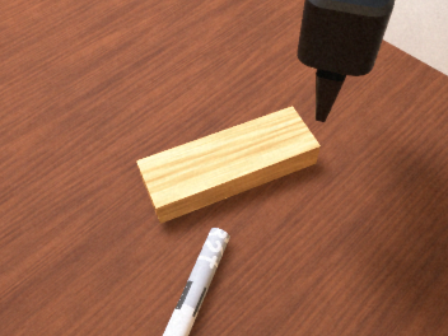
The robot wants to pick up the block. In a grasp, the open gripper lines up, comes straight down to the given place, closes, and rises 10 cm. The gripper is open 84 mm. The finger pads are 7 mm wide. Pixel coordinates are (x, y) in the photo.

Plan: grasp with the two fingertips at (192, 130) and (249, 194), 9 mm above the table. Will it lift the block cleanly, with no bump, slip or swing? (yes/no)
yes
